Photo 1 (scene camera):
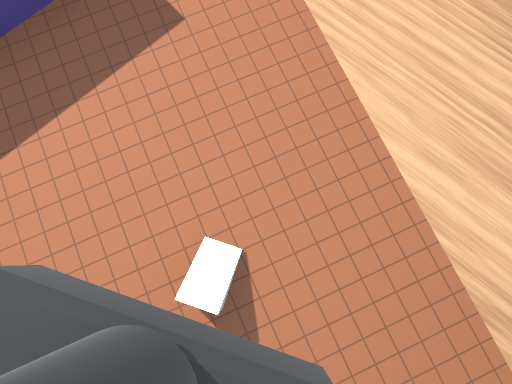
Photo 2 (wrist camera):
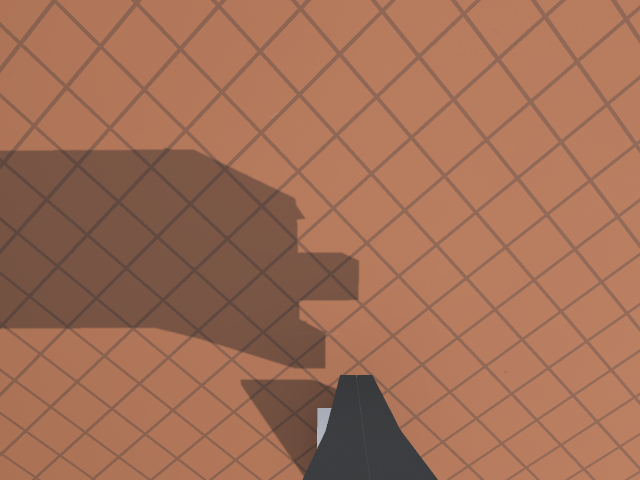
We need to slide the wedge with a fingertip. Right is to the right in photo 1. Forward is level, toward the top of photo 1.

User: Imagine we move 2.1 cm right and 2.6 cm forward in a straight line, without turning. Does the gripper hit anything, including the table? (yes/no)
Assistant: yes
